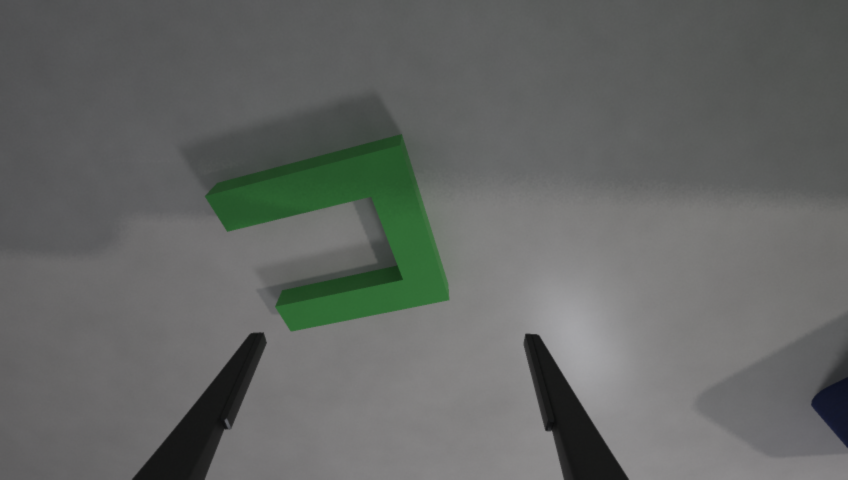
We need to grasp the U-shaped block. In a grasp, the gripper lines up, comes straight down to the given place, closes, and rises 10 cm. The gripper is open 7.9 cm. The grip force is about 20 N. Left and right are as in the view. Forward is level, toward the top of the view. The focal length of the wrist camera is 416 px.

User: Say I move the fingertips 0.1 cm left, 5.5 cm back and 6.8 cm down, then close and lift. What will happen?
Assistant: A finger hits the U-shaped block on the way in.

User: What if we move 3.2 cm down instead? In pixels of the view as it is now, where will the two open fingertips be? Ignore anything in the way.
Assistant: (293, 271) and (507, 272)

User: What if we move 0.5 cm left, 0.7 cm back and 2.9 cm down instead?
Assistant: (281, 290) and (492, 291)

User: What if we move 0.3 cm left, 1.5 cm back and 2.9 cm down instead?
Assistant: (291, 307) and (496, 308)

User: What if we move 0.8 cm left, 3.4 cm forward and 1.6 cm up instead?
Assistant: (179, 285) and (524, 286)

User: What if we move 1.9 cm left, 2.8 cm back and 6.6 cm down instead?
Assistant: (282, 274) and (449, 275)

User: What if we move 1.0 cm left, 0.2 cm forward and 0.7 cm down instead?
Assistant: (239, 315) and (487, 316)

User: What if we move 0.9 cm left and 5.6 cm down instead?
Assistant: (286, 235) and (475, 236)
